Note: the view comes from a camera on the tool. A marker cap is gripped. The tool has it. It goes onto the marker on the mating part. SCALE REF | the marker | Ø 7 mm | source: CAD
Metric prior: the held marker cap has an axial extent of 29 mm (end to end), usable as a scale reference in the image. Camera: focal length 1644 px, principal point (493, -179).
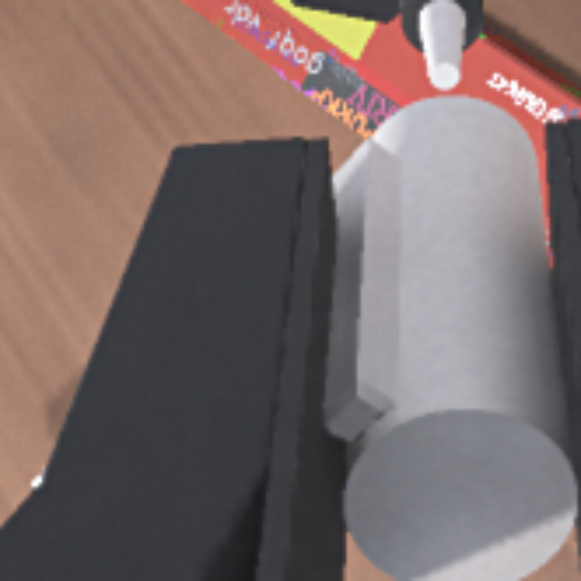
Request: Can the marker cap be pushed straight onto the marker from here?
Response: Yes. It's lined up and straight, so push it straight on.
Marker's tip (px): (444, 76)
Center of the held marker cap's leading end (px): (450, 169)
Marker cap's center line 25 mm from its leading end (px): (459, 444)
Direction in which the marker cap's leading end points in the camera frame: [-0.04, -0.36, 0.93]
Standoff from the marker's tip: 11.6 mm
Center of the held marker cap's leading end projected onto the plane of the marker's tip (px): (446, 78)
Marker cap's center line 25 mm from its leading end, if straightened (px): (463, 444)
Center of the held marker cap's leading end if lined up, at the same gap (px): (448, 166)
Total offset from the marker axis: 0.2 mm
